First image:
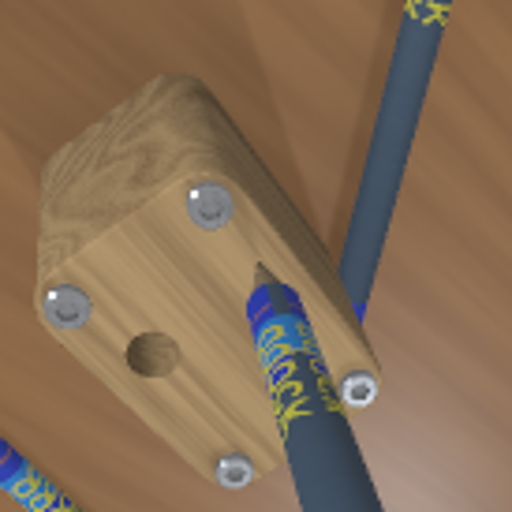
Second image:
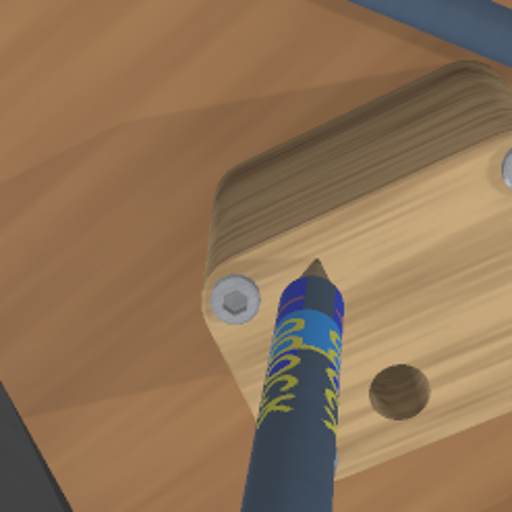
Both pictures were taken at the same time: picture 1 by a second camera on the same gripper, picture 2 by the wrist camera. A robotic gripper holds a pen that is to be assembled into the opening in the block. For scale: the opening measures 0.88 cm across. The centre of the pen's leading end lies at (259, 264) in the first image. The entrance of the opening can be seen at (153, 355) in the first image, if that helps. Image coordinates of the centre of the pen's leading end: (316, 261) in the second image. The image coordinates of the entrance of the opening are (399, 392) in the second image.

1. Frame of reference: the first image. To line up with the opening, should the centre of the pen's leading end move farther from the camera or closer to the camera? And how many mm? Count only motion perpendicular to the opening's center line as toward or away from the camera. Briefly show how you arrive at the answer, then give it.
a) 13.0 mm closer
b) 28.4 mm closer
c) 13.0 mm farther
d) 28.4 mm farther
The first image: leading end at (259, 264), opening at (153, 355)
The second image: leading end at (316, 261), opening at (399, 392)
Let g be the gap along the axis, d the offset away from the first image's camera, and s the offset to the right in the first image
s ≈ 19.4 mm
In the first image it looks -12.6 mm out along the axis: 0.51 g + 0.85 d - 0.1 s = -12.6
In the second image it looks -6.7 mm across the axis (right is positive): 0.96 d + 0.3 s = -6.7
Solving: g = 0.8 mm, d = -13.0 mm
Answer: c
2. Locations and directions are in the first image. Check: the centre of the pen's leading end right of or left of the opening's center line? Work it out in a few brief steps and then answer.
Leading end at (259, 264), opening at (153, 355)
Gap along the axis ≈ 0.6 mm
Pushed straight in, it lands at (258, 262)
Its miss has a component of 122.7 px right
Scale that way ≈ 6.31 px/mm
Offset = 122.7 / 6.31 = 19.4 mm
Answer: Right
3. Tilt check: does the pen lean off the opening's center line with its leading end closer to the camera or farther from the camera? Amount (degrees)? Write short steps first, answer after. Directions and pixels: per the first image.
If it were straight, the pen would be seen about 27° from end-on
It's seen about 22° from end-on
Its back end leans 27 - 22 = 5° closer to the camera, so its leading end points farther from the camera
Answer: Farther, 5°
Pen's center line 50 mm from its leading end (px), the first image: (312, 420)
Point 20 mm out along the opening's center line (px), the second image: (415, 457)
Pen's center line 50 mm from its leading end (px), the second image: (296, 425)
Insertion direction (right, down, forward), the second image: [0.05, -0.46, 0.89]
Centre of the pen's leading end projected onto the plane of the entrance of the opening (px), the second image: (316, 259)
